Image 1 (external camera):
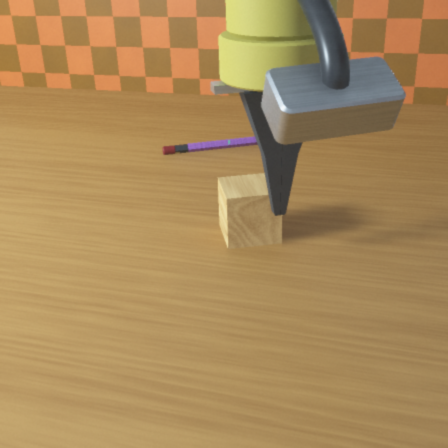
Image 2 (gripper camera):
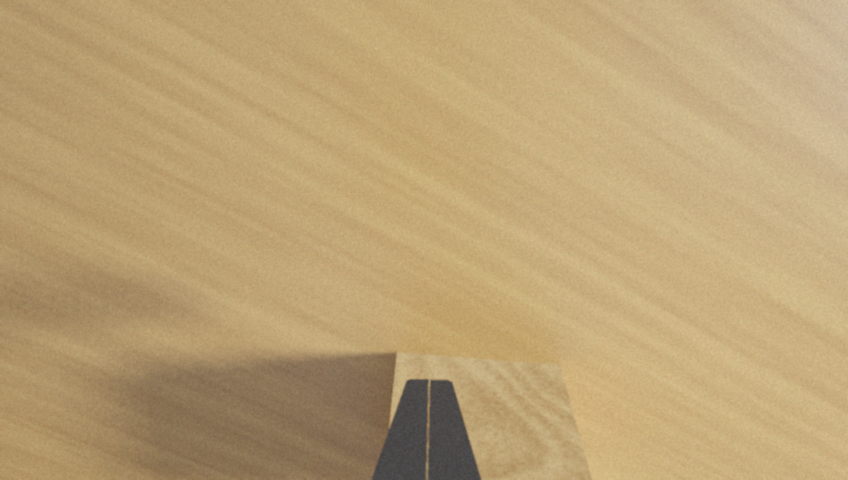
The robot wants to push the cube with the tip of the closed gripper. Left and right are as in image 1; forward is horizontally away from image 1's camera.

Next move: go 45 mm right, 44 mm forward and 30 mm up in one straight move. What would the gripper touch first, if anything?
Nothing
